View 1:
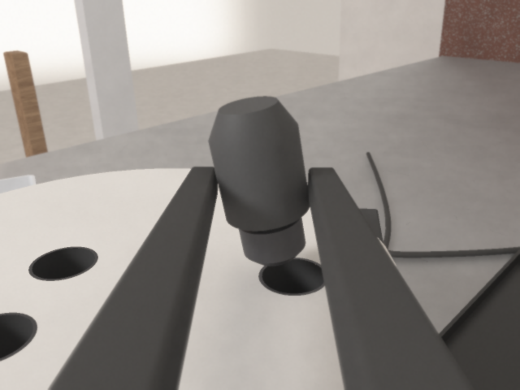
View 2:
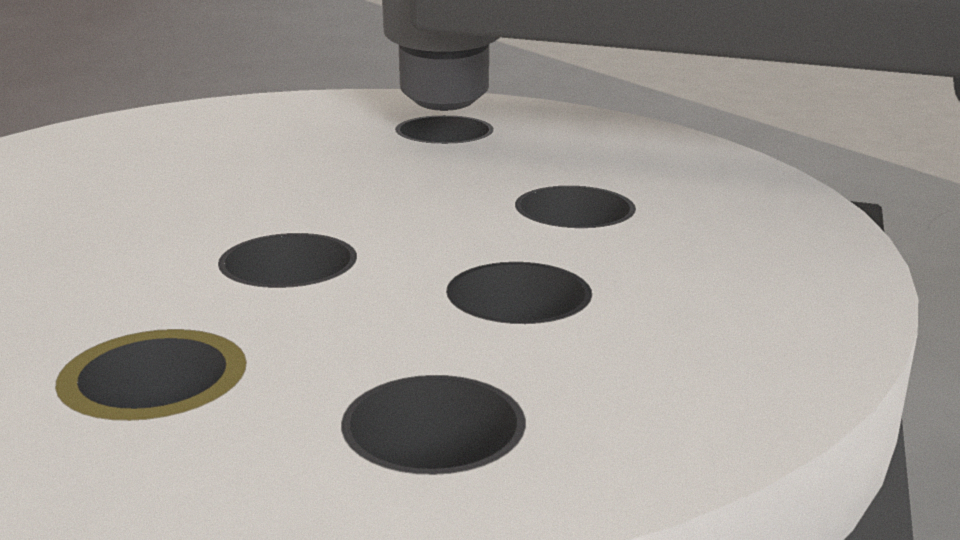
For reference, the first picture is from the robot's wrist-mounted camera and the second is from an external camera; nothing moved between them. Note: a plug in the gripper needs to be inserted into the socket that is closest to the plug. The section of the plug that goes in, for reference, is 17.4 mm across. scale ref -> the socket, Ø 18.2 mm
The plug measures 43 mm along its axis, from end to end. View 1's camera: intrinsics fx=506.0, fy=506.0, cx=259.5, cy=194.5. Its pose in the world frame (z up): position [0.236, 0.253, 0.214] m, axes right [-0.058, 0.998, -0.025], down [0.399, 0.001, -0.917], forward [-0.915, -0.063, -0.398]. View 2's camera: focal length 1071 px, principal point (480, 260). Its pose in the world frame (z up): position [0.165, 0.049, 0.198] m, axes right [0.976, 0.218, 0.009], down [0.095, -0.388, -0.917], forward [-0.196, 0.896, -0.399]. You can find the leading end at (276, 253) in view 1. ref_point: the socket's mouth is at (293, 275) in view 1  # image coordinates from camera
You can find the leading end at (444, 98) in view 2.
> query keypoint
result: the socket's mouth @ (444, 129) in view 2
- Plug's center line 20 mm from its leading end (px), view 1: (263, 189)
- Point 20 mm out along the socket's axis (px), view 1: (293, 212)
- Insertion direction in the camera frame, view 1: [0.02, 0.92, 0.40]
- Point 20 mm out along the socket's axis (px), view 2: (444, 30)
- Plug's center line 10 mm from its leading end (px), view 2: (444, 49)
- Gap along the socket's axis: 8 mm
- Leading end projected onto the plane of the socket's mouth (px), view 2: (444, 136)
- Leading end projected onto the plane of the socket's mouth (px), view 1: (276, 277)
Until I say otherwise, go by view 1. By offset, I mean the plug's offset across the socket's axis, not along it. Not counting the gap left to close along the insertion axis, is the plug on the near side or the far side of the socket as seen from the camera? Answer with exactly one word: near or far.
near
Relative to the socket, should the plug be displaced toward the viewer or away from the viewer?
Away from the viewer
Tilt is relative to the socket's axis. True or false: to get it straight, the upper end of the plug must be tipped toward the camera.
False
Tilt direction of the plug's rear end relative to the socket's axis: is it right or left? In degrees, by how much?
8.5° left
